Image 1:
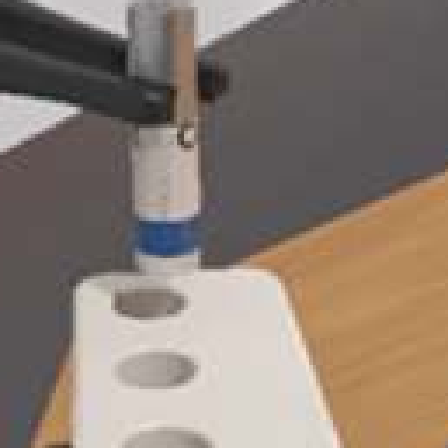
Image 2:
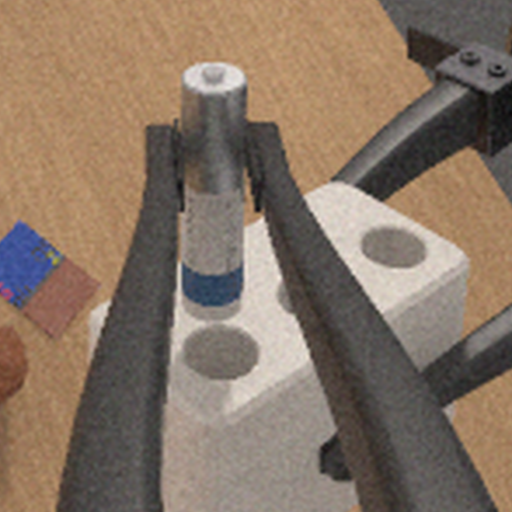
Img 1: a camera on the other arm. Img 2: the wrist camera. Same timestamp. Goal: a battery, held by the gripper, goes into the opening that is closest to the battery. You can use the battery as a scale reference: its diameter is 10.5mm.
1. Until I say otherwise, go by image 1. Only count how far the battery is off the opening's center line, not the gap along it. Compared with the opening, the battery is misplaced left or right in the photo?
Right
